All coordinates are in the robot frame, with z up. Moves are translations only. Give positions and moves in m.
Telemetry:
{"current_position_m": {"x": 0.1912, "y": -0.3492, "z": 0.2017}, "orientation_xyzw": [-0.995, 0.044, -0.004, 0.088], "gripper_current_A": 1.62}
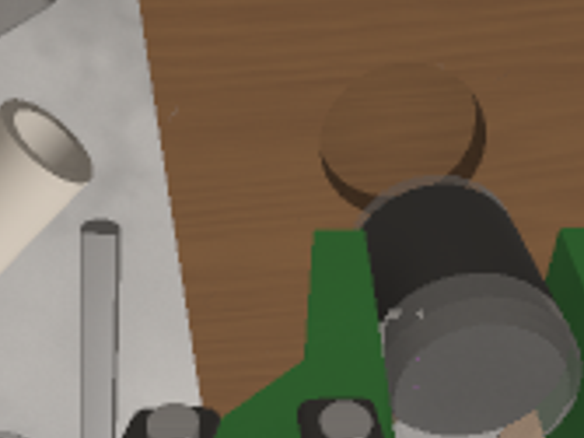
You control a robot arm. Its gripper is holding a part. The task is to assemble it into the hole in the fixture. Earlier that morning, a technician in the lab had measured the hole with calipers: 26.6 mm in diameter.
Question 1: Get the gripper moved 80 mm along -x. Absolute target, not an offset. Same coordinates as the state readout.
{"x": 0.1112, "y": -0.3492, "z": 0.2017}
